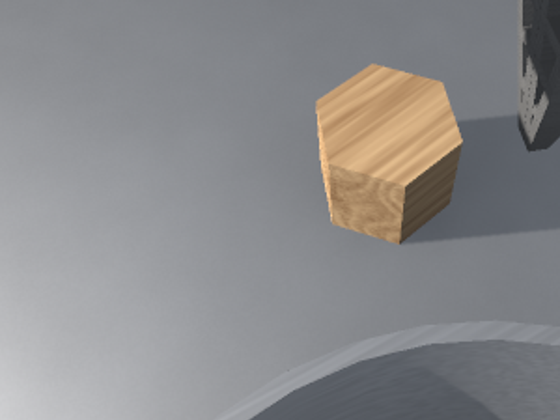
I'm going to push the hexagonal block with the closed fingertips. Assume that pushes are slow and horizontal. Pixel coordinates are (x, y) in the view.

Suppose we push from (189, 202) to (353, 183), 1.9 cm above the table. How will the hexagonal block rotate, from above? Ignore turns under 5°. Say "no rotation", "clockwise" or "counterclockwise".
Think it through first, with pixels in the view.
In the view, it goes mostly right.
The center of mass is at (386, 155). Projected to the push's height, it's at (386, 144).
The push's line passes below the center of mass.
Pushing right, below the center of mass, turns it counterclockwise.
Answer: counterclockwise
